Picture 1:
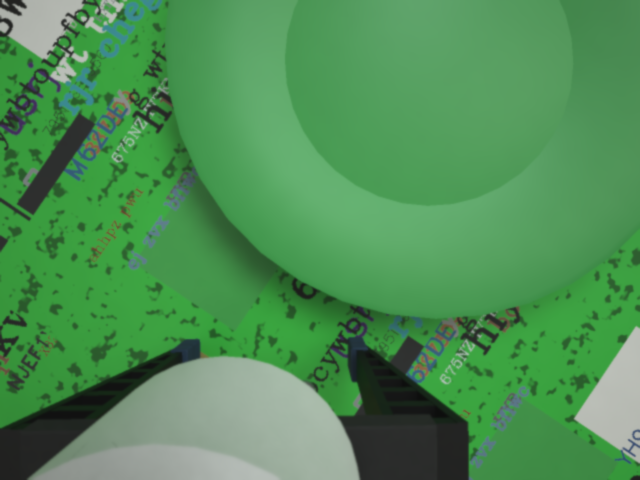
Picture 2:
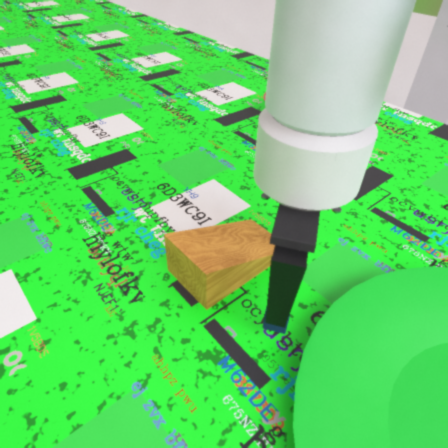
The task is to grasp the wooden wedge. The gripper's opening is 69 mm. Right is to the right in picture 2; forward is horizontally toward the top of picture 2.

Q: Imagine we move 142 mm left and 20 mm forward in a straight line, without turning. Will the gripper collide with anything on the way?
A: Yes.
